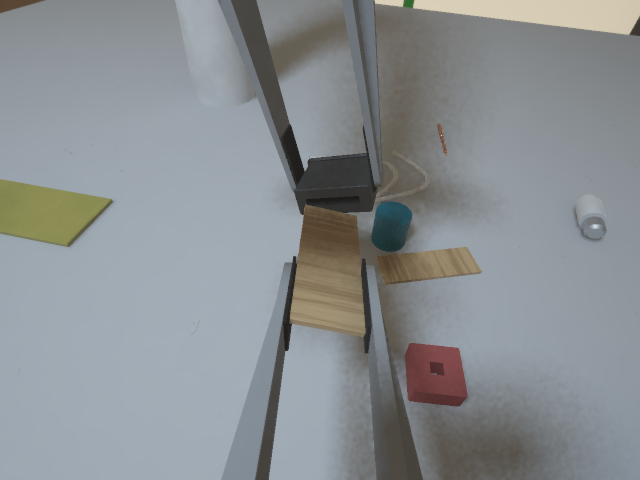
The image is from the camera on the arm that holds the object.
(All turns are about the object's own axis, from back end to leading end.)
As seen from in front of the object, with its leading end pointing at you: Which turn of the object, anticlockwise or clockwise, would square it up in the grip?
Clockwise

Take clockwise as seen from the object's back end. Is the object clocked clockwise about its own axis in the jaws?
Yes
